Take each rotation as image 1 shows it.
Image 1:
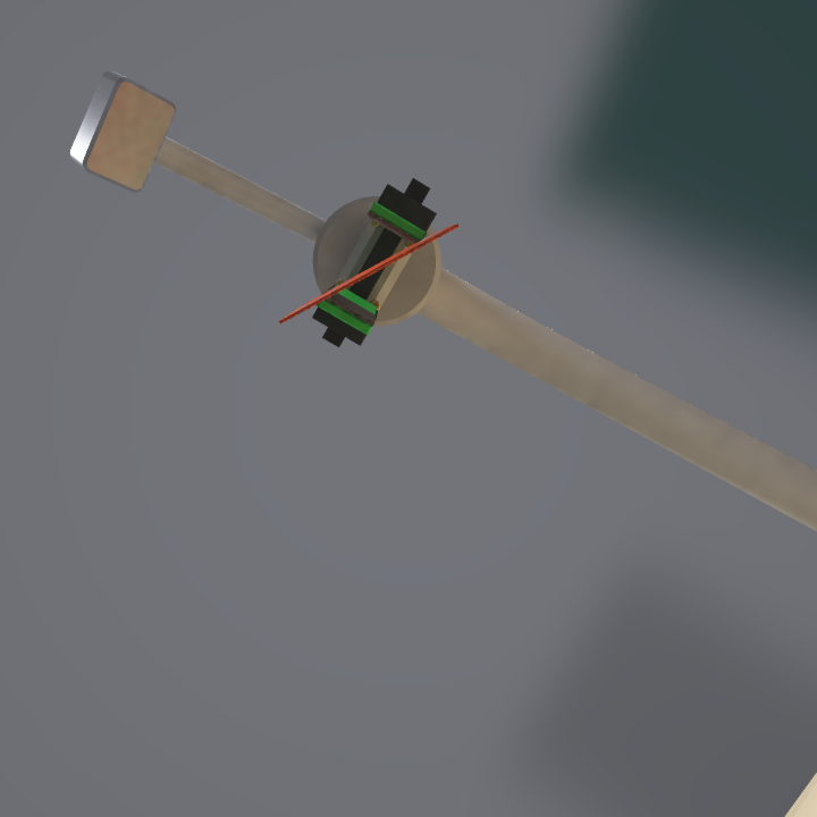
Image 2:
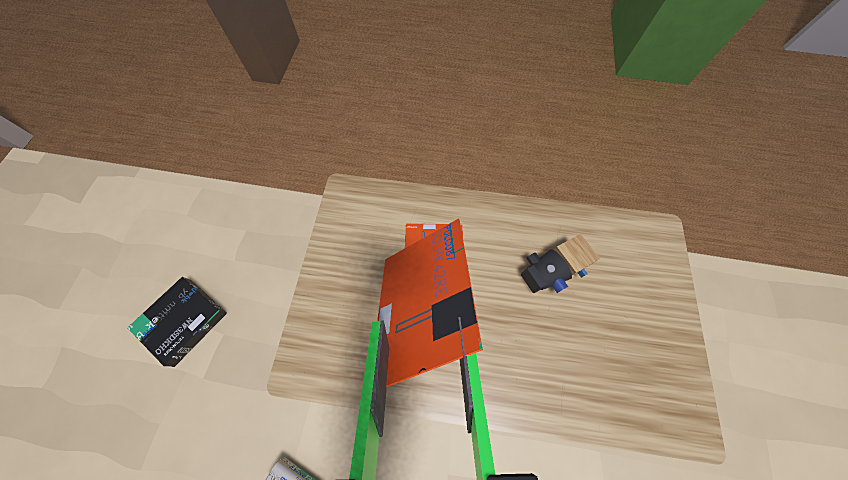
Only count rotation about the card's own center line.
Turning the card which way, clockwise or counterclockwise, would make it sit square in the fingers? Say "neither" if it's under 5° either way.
Counterclockwise
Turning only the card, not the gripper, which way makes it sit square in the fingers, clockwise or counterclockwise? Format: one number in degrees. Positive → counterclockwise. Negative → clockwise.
31
